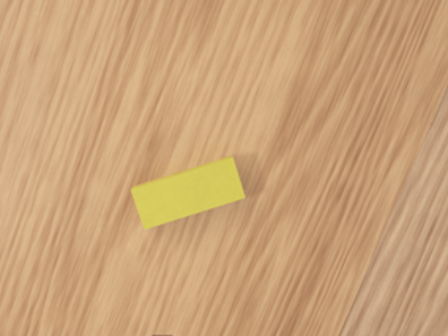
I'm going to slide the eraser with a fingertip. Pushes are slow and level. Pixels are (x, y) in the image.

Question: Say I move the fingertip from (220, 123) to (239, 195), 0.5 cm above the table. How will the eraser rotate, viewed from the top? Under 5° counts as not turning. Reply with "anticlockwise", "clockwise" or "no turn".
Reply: clockwise
